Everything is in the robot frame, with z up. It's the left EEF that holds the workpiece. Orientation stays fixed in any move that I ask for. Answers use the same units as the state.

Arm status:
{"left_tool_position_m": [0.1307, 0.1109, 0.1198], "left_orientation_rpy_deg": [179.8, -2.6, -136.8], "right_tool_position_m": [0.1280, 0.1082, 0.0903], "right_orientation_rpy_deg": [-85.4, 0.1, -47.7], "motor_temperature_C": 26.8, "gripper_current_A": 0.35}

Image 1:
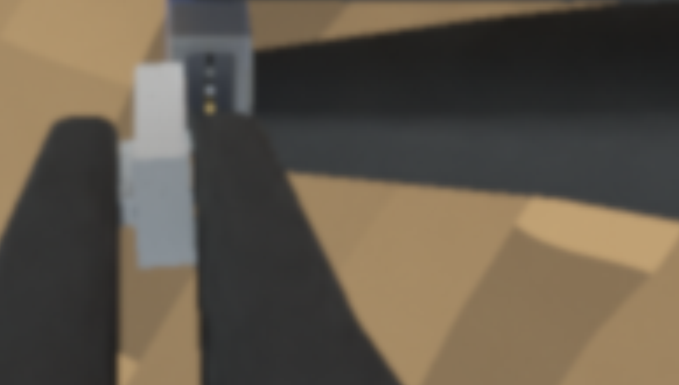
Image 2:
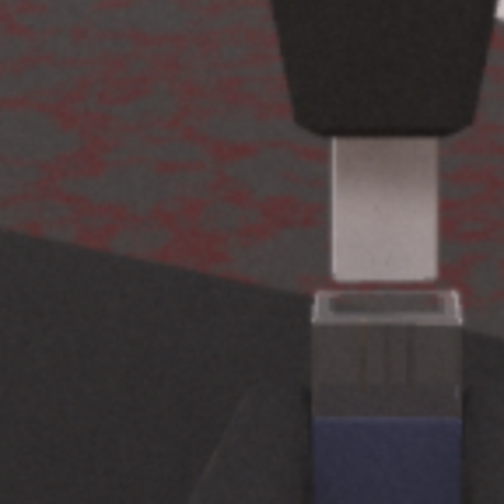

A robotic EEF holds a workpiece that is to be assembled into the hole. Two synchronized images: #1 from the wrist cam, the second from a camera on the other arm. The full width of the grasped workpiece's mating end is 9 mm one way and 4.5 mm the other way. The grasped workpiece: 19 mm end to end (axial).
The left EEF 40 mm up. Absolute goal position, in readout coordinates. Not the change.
[0.1307, 0.1109, 0.1598]
